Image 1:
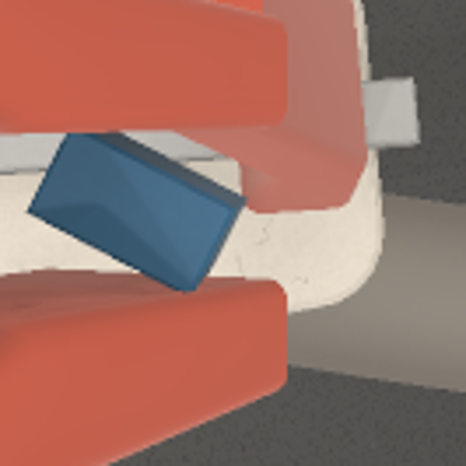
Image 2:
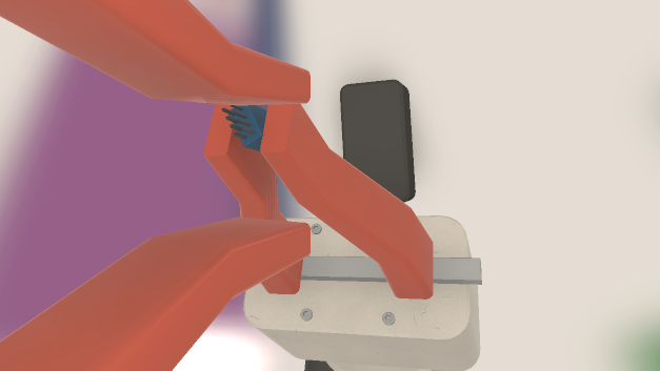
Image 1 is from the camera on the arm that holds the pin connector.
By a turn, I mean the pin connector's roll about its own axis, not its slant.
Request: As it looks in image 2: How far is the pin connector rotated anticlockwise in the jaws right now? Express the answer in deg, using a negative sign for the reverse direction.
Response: 27

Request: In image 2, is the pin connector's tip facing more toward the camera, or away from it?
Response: Toward

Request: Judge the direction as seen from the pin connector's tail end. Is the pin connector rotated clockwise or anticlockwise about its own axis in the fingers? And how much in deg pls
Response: 27° clockwise

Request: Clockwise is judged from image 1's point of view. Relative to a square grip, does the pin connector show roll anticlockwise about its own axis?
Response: No

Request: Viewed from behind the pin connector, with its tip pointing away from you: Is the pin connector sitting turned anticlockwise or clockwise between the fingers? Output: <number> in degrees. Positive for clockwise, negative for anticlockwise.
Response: 27
